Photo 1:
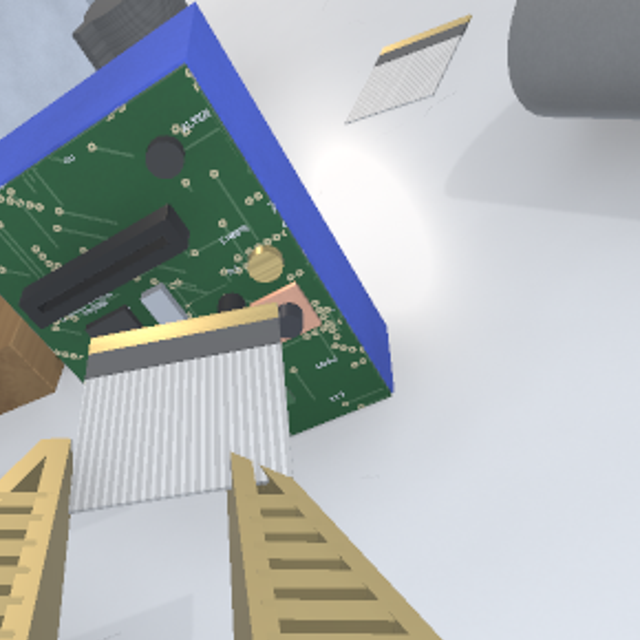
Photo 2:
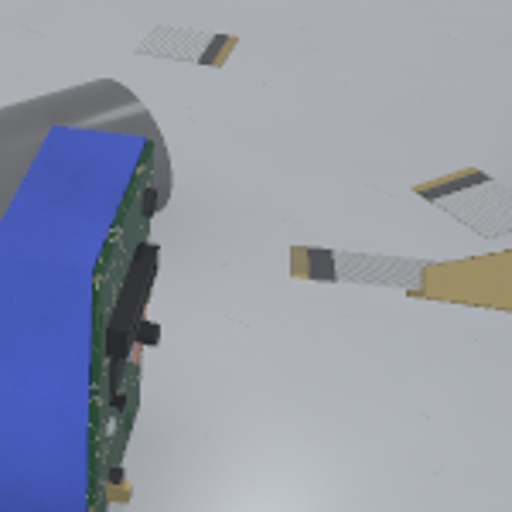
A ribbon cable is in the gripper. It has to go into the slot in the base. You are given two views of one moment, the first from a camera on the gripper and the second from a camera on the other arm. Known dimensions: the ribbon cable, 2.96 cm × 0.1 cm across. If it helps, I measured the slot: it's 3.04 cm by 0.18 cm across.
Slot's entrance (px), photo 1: (99, 277)
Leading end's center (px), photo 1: (182, 323)
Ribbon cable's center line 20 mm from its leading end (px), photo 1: (179, 407)
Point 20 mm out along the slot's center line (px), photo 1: (84, 344)
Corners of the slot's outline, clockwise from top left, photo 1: (36, 308), (163, 236), (168, 244), (42, 314)
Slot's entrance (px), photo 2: (144, 300)
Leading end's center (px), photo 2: (290, 260)
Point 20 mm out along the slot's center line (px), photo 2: (232, 313)
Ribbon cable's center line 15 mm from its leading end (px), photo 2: (355, 267)
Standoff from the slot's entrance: 30 mm
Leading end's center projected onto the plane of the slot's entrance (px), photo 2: (162, 242)
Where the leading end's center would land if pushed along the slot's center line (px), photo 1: (195, 215)
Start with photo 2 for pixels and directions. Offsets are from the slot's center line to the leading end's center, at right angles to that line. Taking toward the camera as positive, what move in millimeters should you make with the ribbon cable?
18 mm
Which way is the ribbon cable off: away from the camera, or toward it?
away
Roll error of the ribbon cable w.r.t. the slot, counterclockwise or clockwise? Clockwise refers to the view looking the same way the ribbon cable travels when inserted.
Clockwise
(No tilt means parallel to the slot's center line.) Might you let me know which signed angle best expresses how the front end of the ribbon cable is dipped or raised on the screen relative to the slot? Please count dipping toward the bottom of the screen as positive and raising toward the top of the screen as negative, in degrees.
+2.3°
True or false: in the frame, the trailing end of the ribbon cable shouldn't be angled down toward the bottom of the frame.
False
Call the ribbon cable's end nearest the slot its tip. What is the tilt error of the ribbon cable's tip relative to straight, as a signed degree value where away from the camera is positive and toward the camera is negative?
-3.1°
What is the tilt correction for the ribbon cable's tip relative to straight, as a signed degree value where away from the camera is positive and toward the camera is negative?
+3.1°
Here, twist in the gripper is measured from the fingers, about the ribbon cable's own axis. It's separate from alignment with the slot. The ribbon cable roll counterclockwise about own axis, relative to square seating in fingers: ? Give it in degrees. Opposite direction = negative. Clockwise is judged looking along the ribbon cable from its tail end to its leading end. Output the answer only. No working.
+14.6
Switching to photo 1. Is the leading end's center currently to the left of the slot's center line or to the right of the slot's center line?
Right
